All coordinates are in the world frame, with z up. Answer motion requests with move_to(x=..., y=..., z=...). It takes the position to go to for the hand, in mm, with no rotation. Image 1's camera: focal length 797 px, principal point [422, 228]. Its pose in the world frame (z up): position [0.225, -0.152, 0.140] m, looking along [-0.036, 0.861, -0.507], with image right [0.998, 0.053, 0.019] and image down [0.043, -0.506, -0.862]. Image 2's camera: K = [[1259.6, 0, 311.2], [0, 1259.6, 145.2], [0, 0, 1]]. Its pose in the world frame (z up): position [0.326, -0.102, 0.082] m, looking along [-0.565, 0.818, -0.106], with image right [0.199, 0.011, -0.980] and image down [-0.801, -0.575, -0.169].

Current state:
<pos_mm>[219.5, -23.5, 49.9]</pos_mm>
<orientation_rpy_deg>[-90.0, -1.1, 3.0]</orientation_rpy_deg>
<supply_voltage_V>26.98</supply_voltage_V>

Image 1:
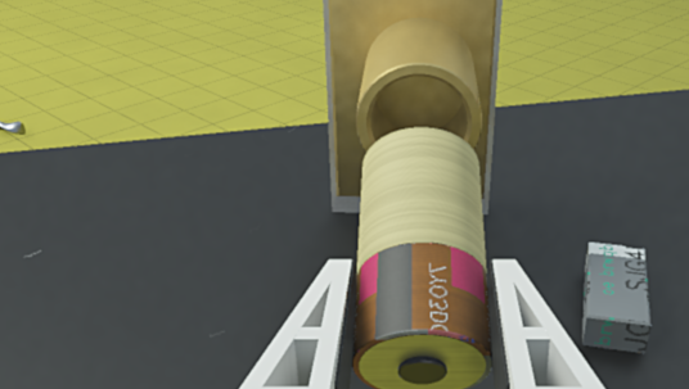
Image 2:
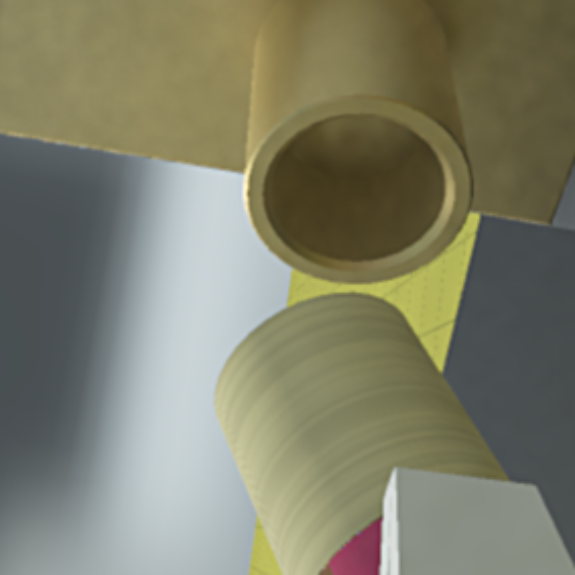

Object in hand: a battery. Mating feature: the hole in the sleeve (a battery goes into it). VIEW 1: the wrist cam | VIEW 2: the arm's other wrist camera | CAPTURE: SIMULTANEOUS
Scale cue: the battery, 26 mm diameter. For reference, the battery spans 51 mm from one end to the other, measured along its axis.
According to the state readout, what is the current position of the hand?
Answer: [219.5, -23.5, 49.9]
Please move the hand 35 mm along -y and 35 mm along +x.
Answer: move_to(x=254.5, y=-58.5, z=49.9)
